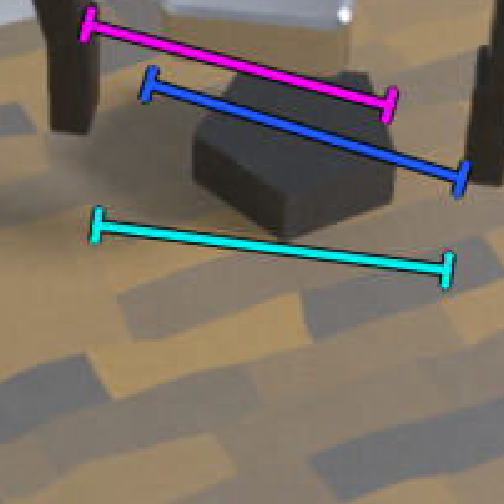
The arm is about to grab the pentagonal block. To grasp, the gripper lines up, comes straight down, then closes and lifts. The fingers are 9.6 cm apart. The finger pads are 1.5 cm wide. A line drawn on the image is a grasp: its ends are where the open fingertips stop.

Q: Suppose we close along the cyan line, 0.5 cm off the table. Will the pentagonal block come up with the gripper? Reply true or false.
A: false
